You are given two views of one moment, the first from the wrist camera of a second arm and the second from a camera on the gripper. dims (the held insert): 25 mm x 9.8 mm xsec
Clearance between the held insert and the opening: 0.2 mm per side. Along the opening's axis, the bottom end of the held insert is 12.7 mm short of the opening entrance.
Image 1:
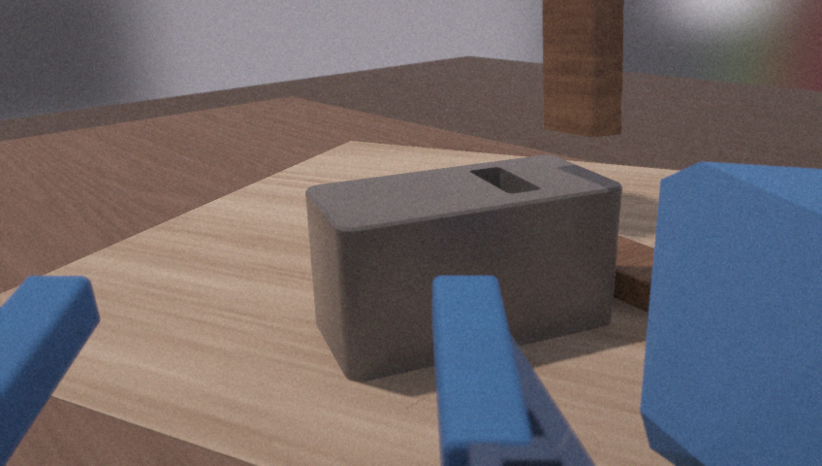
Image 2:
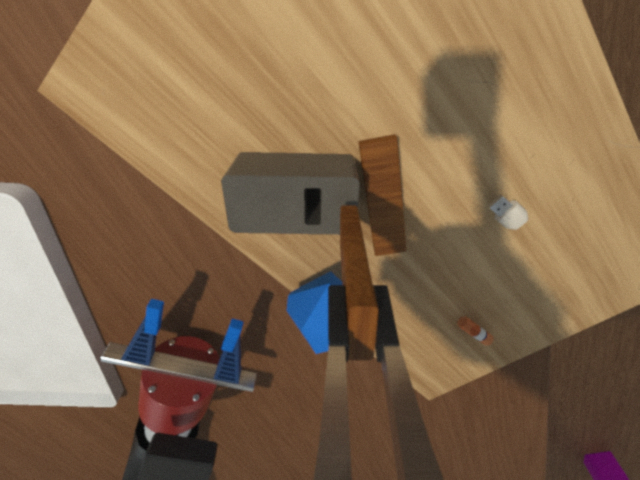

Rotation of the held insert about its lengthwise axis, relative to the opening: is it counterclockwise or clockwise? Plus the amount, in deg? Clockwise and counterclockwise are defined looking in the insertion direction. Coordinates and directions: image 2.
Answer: counterclockwise, 1°
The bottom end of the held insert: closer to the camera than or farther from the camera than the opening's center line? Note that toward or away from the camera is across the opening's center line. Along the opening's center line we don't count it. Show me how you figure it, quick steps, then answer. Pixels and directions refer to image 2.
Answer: Image 2: leading end at (348,225), opening at (312,207)
Image 1: leading end at (580,131), opening at (503,179)
Let g be the gap along the axis, d the offset away from image 2's camera, and s the offset to the right in image 2
s ≈ 21.2 mm
In image 2 it looks 9.0 mm out along the axis: 0.47 g + 0.88 d - 0.1 s = 9.0
In image 1 it looks 13.8 mm out along the axis: 0.96 g - 0.24 d + 0.15 s = 13.8
Solving: g = 12.5 mm, d = 5.9 mm
Final answer: farther
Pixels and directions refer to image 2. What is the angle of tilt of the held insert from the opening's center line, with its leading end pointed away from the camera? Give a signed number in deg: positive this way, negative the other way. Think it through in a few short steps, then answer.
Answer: Leading end at (348,225)
50 mm back along its center line: (354,272)
If it were straight, that would be at (354,280)
The difference has a component of 7.8 px closer to the camera
At about 1.69 px/mm, that's 7.8 / 1.69 = 4.6 mm
Its tail end leans asin(4.6 / 50) = 5° that way, so its leading end points farther from the camera
Final answer: 5
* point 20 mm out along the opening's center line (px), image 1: (505,109)
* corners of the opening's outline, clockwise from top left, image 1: (467,170), (498,166), (543,189), (509,194)
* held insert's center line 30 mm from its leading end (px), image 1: (581,19)
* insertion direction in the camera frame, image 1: [0.03, 0.93, 0.35]
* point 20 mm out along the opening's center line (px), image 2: (311,223)
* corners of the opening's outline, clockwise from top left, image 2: (304,187), (321,188), (321,225), (304,224)
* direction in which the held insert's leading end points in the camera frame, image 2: [0.00, -0.46, 0.89]
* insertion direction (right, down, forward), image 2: [0.00, -0.54, 0.84]
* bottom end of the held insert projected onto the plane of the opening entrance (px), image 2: (347,214)
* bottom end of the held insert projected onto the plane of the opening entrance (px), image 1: (578,174)
